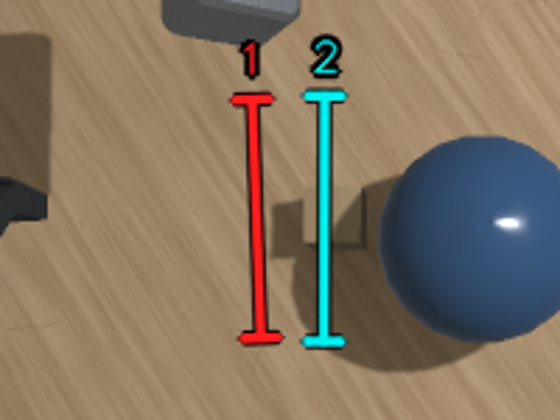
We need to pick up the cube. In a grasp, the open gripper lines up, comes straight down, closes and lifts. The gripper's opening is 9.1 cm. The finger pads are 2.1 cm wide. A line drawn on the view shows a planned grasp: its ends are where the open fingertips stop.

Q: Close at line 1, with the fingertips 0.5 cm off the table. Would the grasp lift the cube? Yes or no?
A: No
